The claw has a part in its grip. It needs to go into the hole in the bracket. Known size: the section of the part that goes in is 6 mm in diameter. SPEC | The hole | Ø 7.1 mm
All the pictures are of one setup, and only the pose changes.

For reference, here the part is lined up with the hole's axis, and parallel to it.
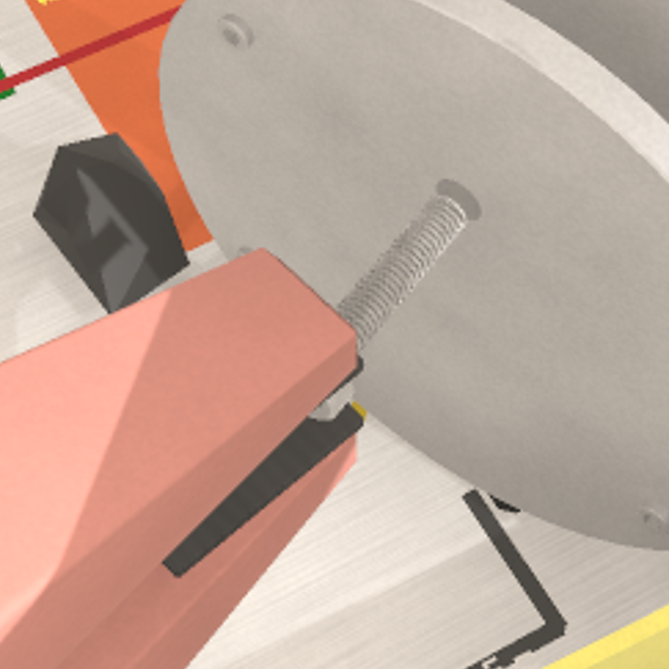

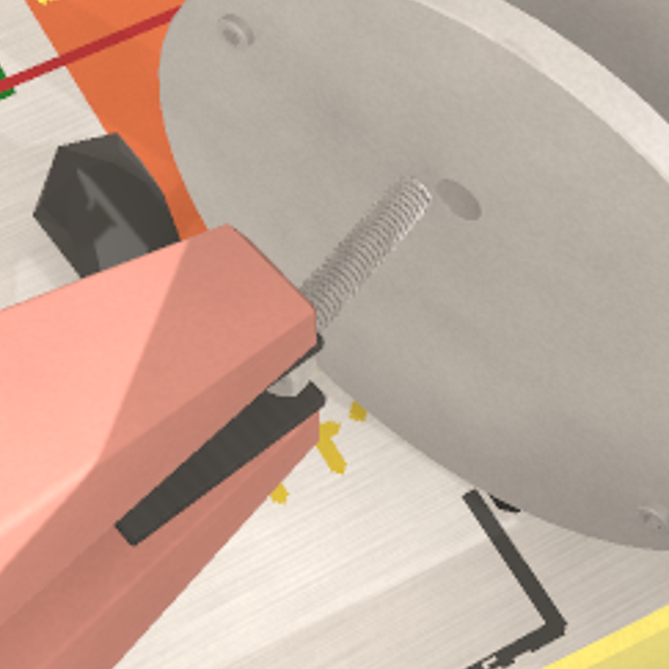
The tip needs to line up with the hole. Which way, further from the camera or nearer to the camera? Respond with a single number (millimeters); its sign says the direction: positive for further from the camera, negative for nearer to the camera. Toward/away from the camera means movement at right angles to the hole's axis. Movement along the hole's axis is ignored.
-2.2

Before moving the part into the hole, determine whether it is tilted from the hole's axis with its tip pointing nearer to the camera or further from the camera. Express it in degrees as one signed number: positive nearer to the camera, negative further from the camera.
0
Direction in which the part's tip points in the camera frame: [0.61, -0.59, 0.53]

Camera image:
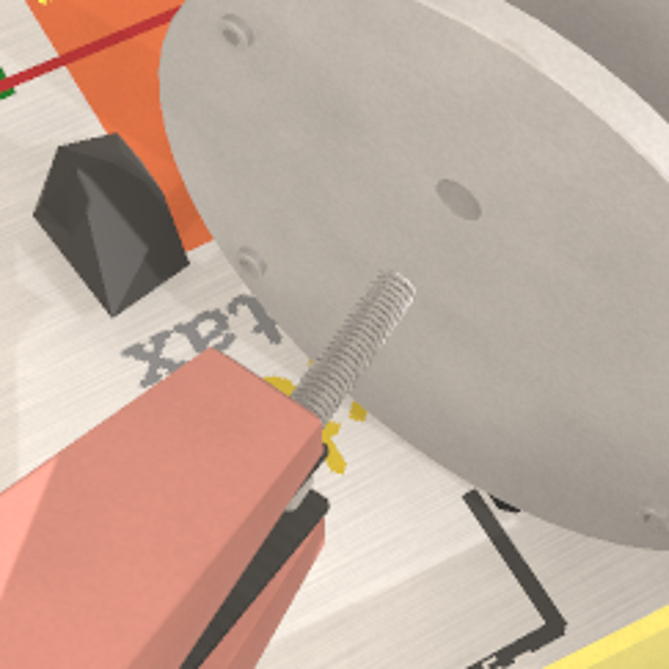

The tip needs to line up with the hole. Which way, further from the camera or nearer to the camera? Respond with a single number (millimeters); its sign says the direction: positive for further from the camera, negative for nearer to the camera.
-3.2
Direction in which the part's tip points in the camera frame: [0.55, -0.62, 0.56]
